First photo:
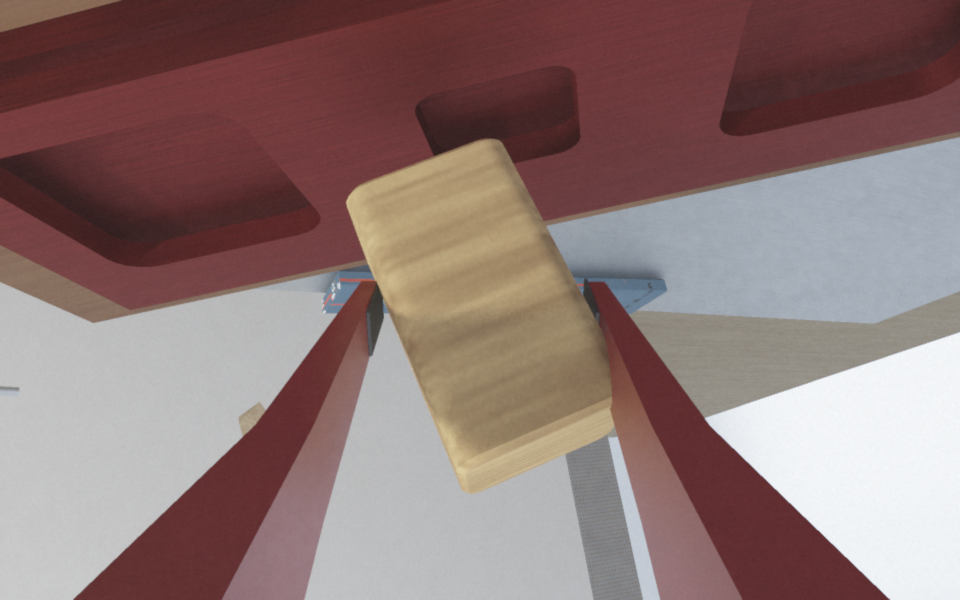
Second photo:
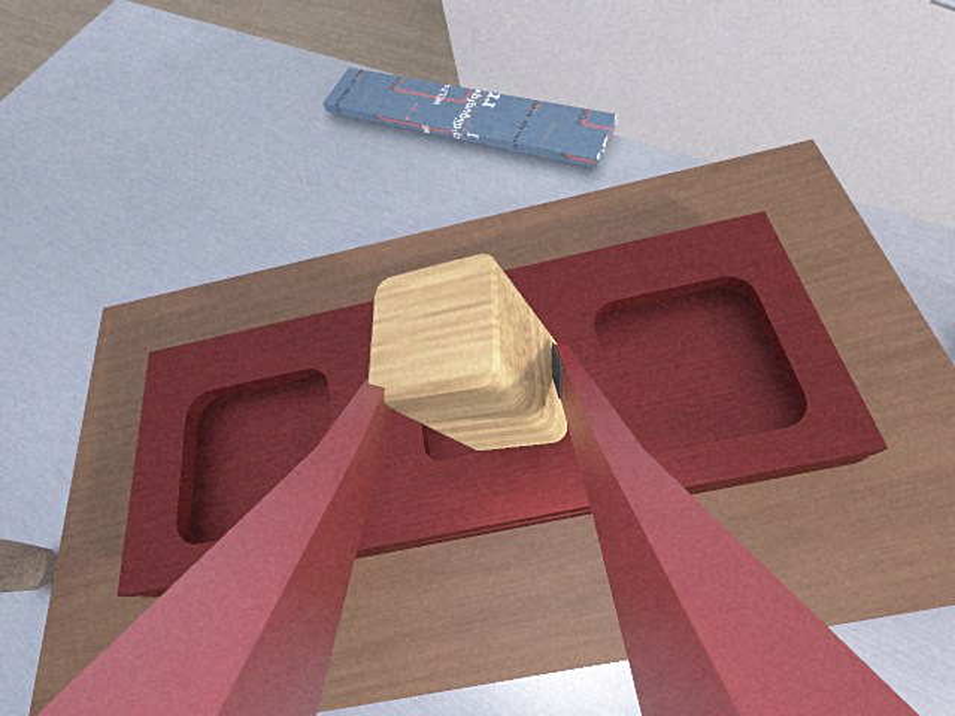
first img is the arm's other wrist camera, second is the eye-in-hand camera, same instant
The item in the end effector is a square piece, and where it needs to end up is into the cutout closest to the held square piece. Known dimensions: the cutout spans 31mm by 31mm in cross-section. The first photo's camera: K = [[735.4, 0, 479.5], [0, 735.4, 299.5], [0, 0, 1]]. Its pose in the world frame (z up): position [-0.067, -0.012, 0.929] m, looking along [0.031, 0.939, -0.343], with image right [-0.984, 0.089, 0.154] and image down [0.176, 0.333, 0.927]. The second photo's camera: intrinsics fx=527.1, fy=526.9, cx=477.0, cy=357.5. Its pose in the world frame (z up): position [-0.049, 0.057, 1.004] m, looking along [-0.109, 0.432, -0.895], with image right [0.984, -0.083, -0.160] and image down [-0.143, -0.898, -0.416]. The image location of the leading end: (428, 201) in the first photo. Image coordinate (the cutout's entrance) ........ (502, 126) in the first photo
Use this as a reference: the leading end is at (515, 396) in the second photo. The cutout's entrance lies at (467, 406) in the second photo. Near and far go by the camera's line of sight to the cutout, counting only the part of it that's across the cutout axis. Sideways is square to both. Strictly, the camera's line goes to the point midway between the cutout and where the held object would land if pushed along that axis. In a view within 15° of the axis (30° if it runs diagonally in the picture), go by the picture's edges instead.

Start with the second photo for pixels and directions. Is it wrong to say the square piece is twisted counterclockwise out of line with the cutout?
Yes

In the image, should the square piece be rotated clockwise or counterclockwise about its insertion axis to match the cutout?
counterclockwise

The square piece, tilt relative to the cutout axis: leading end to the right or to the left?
Right

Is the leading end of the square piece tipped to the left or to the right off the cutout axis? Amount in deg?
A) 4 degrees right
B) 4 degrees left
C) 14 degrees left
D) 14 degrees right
D

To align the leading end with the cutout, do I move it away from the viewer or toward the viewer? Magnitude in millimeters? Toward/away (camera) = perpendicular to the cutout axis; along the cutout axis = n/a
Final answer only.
9.3 mm away
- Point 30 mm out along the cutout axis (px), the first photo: (528, 261)
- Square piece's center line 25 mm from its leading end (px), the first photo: (481, 314)
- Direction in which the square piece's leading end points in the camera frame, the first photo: [-0.40, -0.84, 0.36]
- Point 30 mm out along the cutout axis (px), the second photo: (447, 369)
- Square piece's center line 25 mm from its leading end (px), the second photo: (480, 367)
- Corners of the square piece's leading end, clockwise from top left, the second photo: (471, 359), (558, 344), (565, 438), (471, 448)
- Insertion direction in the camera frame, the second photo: [0.16, 0.42, 0.90]
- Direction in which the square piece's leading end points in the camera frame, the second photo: [0.40, 0.35, 0.85]
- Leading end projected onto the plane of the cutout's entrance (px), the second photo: (520, 415)
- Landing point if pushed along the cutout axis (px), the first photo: (417, 127)

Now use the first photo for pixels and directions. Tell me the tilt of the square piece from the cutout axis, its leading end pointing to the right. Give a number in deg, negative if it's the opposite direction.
-15

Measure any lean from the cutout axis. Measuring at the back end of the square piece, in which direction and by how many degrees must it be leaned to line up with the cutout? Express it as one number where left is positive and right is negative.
+15°
